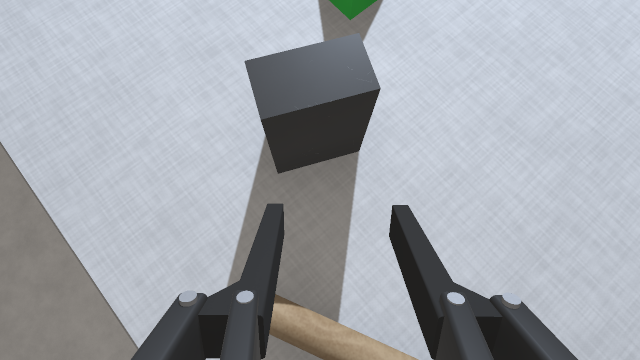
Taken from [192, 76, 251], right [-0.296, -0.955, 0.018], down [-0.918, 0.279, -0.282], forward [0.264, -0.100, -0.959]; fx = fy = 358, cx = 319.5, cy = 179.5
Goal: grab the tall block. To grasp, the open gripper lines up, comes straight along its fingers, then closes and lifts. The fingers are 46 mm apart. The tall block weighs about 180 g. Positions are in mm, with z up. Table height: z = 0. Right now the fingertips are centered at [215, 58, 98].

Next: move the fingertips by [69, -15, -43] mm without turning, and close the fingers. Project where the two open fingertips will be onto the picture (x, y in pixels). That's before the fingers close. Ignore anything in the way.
[282, 116] and [359, 117]

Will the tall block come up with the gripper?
No.
